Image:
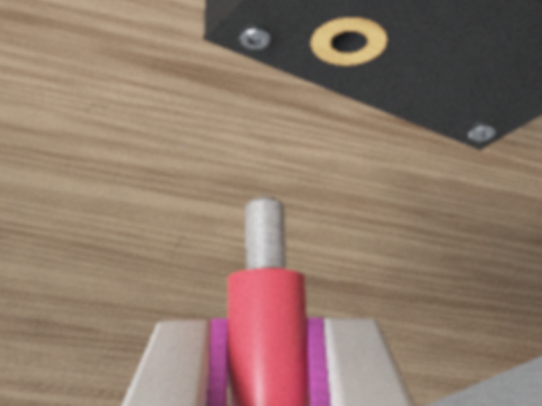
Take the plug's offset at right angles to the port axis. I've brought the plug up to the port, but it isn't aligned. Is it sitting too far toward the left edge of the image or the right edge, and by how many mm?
The left edge, 12.9 mm

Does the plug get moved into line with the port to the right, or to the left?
right

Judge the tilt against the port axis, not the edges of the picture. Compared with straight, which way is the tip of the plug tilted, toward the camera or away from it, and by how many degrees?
Toward the camera, 9.7°

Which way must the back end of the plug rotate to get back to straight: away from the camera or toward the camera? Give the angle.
Toward the camera, 9.7°

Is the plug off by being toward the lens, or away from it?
Away from the lens, 6.0 mm.

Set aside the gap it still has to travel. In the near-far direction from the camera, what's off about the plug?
It's too far from the camera.
